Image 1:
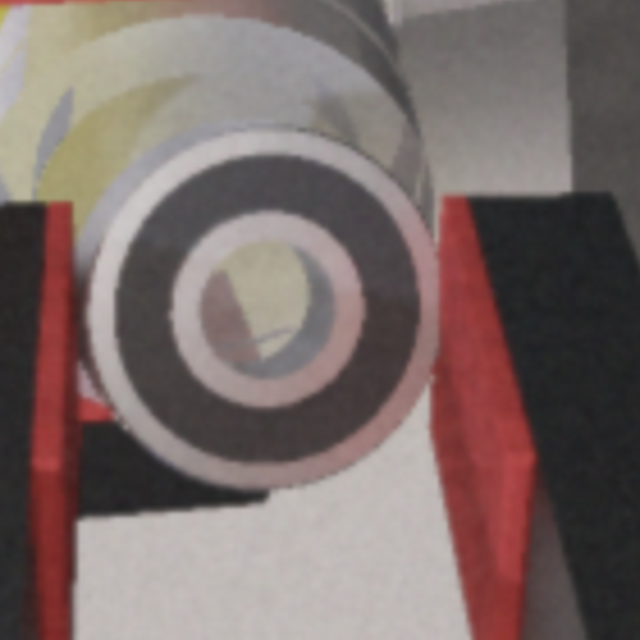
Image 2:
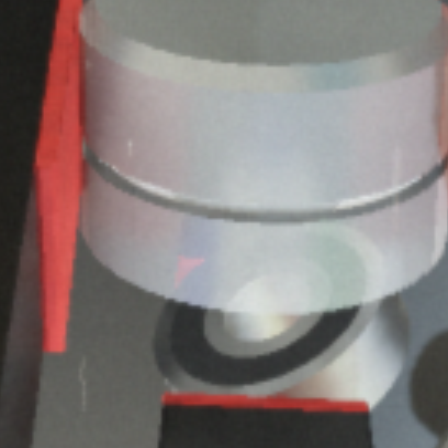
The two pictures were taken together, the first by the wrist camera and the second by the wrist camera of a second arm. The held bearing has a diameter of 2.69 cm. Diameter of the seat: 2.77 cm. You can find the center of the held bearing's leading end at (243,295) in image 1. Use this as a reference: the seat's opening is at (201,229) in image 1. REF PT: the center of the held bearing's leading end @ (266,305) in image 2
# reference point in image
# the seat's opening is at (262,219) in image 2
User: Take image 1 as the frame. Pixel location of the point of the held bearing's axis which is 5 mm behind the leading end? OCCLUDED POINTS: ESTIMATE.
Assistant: (258,304)
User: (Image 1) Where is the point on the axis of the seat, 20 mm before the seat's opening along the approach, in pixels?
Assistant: (208,363)
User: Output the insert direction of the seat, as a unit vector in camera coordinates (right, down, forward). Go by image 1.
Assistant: [0.03, -0.49, 0.87]
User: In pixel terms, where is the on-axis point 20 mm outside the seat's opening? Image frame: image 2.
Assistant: (257,387)
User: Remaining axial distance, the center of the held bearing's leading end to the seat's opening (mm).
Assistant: 12 mm
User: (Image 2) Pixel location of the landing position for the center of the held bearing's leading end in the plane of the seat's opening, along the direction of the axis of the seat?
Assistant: (269,207)
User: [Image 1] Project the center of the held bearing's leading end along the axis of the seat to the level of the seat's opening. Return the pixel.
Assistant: (236,220)
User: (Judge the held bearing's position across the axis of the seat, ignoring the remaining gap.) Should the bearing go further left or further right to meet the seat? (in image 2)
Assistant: left
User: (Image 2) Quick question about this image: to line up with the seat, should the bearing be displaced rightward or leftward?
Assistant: It should be displaced leftward.
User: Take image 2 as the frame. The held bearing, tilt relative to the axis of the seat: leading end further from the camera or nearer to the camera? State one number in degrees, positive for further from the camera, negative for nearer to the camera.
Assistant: -11
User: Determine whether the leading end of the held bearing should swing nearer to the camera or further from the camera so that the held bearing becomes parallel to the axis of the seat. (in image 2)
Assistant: further
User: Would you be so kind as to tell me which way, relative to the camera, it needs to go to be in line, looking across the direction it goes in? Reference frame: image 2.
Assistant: Toward the camera
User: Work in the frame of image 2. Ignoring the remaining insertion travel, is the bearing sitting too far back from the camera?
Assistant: Yes.
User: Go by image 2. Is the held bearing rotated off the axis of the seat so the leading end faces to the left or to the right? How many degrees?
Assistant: left, 23 deg
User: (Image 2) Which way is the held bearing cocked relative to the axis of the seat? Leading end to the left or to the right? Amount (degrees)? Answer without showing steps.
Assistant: left, 23 deg
